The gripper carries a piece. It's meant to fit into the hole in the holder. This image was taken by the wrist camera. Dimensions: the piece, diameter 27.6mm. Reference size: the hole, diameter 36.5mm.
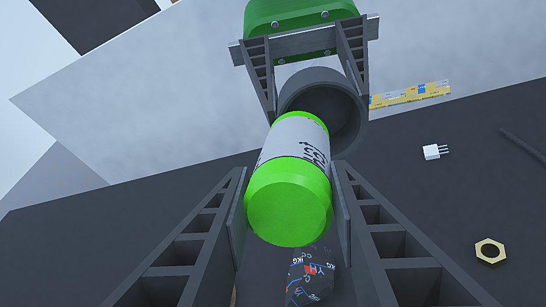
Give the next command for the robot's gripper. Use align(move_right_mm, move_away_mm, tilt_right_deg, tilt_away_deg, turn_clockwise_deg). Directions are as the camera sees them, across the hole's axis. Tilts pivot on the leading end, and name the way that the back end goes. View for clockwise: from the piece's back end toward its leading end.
align(11.8, -1.0, 6, 3, 0)
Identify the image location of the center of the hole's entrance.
[322, 125]
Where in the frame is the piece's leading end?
[298, 138]
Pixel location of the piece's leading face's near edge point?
[293, 114]
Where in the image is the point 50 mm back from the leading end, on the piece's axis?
[288, 200]
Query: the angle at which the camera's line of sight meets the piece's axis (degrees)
23.8°
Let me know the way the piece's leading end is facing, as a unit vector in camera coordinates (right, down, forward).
[0.16, -0.42, 0.89]
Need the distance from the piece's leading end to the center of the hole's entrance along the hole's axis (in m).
0.0059 m
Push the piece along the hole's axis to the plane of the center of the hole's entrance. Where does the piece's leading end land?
[298, 132]
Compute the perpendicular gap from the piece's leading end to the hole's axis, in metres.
0.0118 m
